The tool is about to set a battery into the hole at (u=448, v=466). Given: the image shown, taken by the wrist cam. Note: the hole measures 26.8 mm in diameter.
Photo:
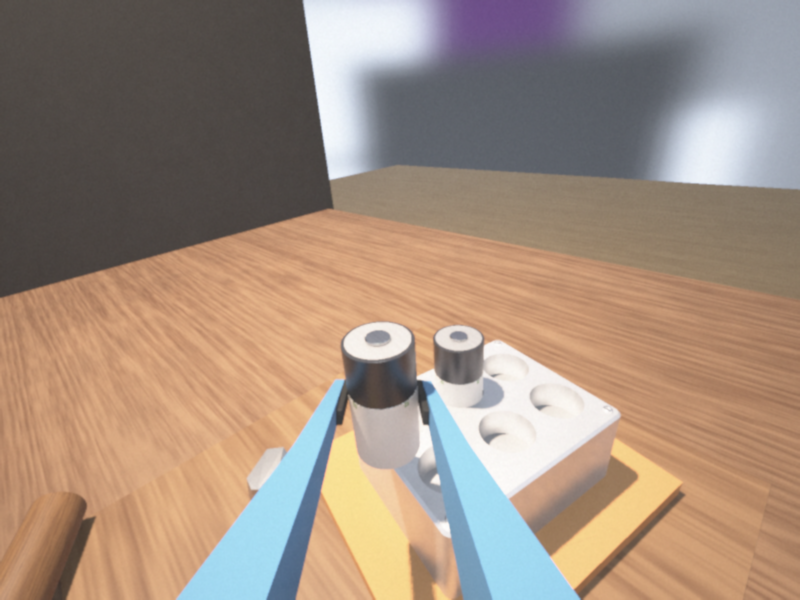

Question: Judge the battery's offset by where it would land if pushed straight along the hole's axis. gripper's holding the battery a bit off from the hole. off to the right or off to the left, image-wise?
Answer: to the left
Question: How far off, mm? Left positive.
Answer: 24.4 mm
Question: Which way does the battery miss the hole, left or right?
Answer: left
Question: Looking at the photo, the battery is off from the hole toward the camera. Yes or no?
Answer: Yes
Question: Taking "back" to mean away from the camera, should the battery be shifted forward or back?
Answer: back
